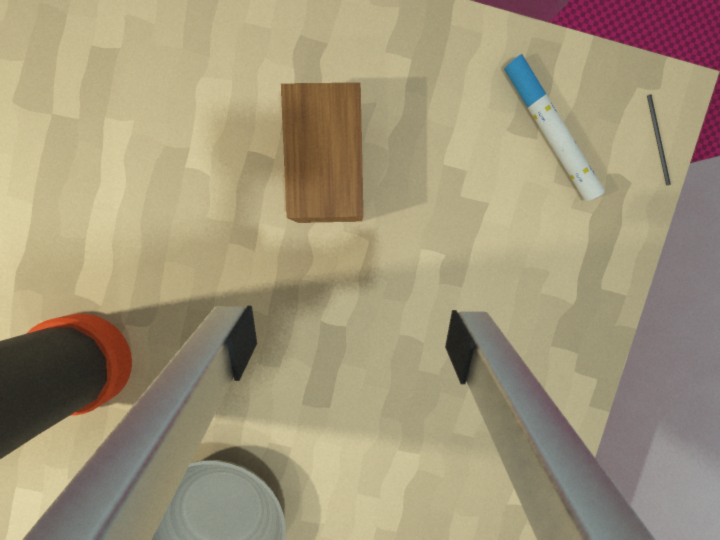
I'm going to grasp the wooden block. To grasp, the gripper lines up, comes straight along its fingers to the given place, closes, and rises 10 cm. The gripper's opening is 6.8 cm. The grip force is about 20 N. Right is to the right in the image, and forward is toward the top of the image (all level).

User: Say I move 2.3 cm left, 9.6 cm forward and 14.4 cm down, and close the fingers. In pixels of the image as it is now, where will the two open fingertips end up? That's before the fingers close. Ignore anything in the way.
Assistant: (282, 161) and (366, 164)

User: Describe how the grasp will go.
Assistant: It's held firmly, and lifts cleanly.

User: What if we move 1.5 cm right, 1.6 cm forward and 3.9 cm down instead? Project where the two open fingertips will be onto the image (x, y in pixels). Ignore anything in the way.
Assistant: (312, 271) and (453, 274)

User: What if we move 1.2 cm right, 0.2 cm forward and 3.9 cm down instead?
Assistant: (307, 298) and (446, 301)

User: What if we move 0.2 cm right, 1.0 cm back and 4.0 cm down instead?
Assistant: (286, 322) and (425, 325)

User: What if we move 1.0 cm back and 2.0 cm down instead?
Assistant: (271, 336) and (432, 339)

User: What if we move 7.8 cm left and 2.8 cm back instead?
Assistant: (33, 403) and (228, 405)

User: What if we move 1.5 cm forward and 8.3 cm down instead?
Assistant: (298, 265) and (407, 268)

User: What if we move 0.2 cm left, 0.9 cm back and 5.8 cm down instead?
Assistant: (287, 312) and (410, 314)
